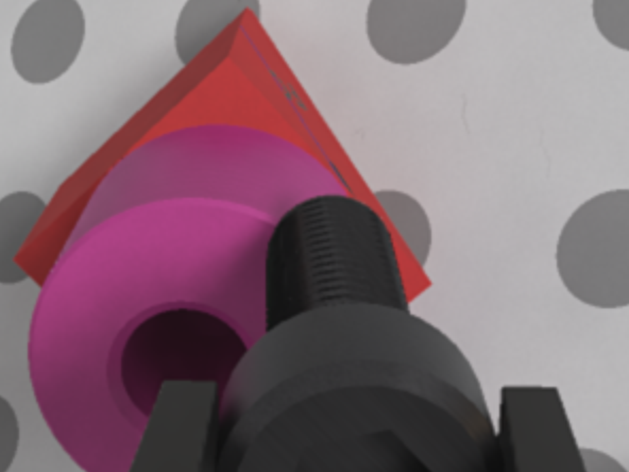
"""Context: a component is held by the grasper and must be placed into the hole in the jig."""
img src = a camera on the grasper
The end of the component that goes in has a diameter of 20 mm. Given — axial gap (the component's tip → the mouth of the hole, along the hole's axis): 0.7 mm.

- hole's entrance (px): (184,375)
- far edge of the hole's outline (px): (176,434)
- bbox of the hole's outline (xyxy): [119, 313, 251, 435]
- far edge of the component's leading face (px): (319,309)
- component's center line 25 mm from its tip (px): (337,312)
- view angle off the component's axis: 19 degrees
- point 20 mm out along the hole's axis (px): (171,428)
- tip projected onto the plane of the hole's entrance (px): (330,253)
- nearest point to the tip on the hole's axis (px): (184,377)
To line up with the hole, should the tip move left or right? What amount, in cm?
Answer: left, 1.9 cm
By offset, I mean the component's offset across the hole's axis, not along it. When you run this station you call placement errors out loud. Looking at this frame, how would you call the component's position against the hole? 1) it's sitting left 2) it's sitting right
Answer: 2
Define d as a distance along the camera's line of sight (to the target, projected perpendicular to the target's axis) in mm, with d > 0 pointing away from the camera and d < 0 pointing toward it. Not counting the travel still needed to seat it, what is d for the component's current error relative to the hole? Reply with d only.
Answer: -24
